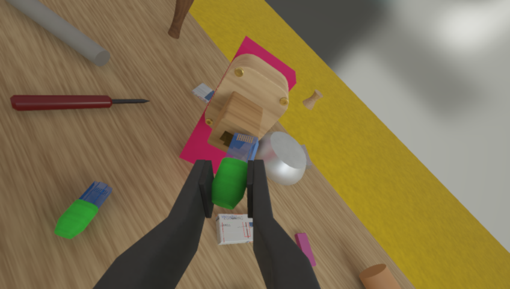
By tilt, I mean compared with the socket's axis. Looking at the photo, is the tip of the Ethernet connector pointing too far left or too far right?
It's pointing too far right.
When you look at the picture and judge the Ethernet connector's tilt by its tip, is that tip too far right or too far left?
The tip is too far right.
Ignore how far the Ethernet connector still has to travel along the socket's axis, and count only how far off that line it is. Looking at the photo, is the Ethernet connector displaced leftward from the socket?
No
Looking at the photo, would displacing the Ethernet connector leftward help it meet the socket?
Yes
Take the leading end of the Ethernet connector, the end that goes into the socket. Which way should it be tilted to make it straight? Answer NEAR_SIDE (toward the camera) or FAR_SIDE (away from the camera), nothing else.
FAR_SIDE
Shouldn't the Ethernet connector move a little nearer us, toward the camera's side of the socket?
No
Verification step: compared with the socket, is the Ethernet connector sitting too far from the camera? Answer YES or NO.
NO
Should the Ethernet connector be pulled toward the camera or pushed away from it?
pushed
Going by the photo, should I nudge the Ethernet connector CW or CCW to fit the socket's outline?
Nudge it 33° CW.
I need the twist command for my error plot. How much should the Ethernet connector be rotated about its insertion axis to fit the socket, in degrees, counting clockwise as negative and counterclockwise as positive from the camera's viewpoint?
-33°
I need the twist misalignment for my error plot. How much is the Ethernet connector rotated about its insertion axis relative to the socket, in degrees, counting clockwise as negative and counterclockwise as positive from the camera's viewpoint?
33°
